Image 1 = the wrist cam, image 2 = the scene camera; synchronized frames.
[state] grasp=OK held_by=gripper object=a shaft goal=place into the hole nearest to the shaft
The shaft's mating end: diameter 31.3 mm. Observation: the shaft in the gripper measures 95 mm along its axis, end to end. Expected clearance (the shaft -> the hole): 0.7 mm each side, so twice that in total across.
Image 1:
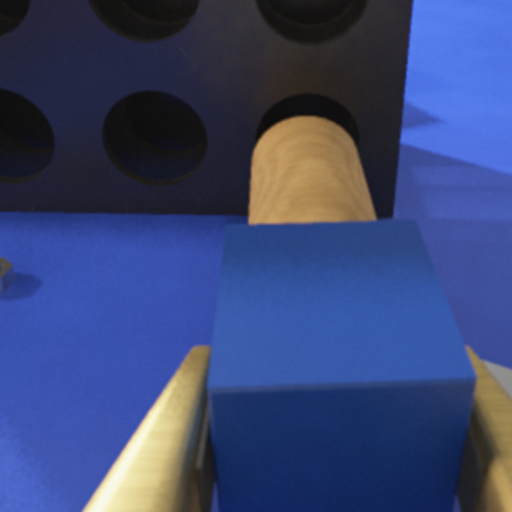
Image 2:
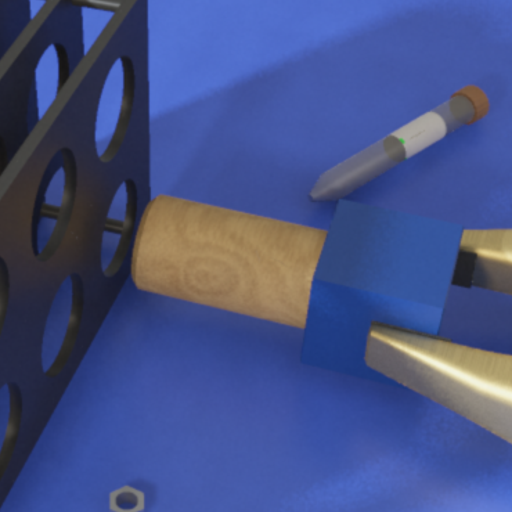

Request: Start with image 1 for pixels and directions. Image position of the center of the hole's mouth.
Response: (307, 142)

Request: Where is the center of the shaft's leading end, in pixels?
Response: (305, 161)

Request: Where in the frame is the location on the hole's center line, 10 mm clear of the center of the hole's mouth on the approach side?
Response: (308, 156)

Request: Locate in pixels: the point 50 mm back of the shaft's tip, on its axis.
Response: (317, 273)

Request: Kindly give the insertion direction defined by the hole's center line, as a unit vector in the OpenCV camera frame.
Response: [0.00, -0.38, 0.93]

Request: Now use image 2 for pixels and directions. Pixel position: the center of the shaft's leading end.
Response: (144, 240)

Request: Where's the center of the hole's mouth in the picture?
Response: (119, 228)

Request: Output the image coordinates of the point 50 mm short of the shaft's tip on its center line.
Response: (298, 275)

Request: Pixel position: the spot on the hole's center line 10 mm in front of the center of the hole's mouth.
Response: (148, 234)

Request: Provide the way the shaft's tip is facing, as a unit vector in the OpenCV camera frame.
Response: [-0.93, -0.22, 0.28]

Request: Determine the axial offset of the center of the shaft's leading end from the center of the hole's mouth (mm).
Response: 9 mm

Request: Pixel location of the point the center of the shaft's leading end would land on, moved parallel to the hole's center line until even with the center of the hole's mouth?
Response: (118, 234)

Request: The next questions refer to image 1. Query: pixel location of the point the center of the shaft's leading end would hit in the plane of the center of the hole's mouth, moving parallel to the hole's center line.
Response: (304, 148)

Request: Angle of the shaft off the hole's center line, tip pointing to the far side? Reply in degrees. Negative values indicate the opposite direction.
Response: -3

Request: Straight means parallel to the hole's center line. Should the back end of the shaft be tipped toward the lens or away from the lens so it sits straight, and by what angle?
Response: Toward the lens, 3°

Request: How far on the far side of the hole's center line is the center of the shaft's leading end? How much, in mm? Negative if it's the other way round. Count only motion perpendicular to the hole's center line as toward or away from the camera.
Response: 2

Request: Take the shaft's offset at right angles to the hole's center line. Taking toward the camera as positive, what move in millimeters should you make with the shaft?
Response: 2 mm

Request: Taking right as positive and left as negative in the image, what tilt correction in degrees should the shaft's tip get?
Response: 2°

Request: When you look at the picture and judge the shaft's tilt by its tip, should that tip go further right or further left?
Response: The tip should go further right.
